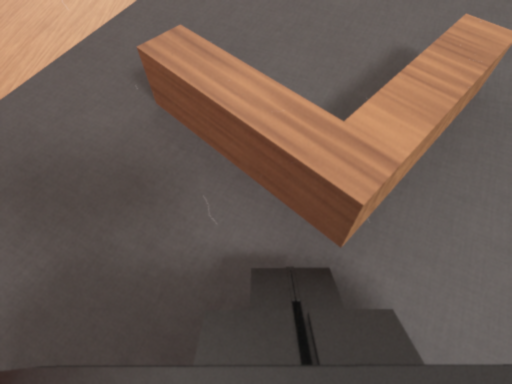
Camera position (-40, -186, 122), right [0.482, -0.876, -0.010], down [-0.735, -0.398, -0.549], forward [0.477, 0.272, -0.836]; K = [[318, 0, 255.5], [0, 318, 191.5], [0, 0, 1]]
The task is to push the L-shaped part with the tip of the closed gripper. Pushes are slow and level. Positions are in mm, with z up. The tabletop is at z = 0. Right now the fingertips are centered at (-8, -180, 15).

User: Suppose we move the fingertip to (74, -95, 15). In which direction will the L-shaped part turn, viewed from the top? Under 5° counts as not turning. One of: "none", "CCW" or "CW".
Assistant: CW

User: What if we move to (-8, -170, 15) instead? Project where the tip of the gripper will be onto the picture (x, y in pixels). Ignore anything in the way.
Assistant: (261, 275)

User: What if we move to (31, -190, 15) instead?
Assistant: (355, 212)

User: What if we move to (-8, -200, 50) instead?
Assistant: (379, 287)
